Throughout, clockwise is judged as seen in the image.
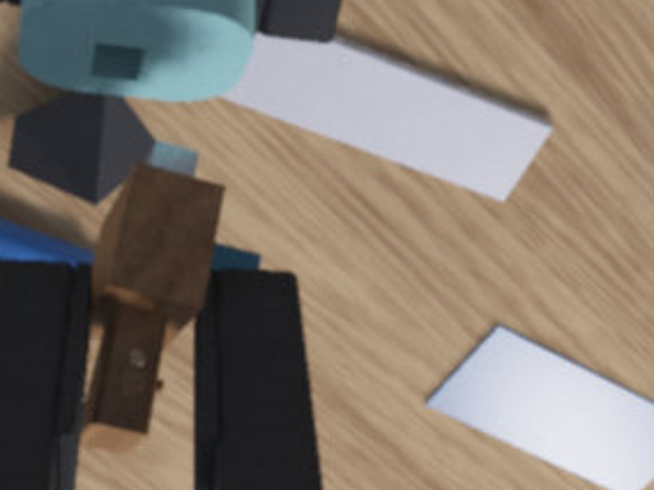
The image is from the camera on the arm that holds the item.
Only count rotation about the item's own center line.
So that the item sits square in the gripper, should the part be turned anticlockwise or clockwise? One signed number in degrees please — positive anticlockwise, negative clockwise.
11.3
